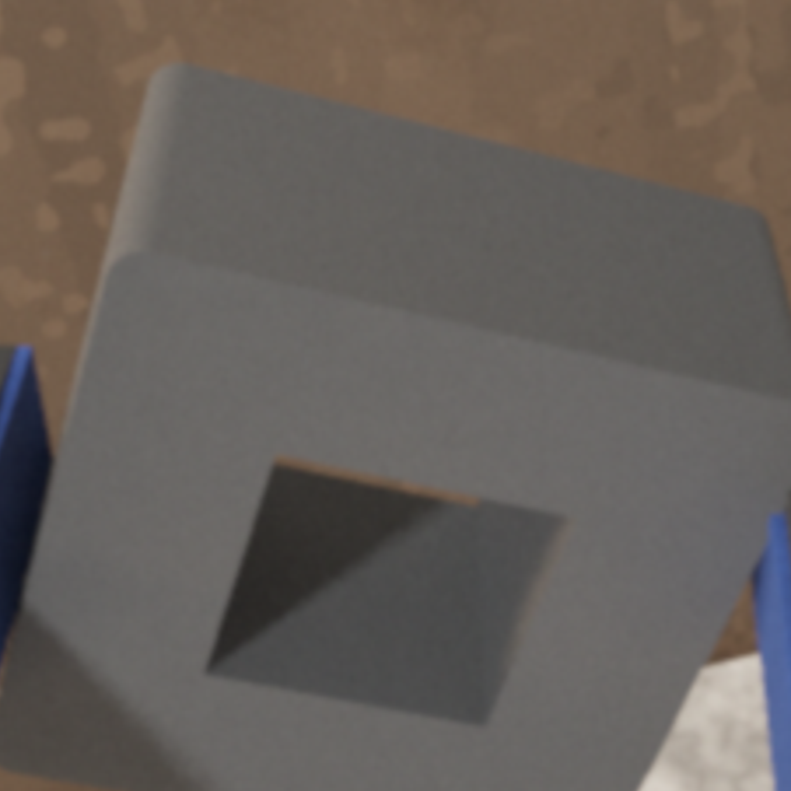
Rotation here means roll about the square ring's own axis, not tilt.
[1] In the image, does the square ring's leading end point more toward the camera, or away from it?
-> Away
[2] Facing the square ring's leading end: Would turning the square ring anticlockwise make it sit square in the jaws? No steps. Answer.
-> No
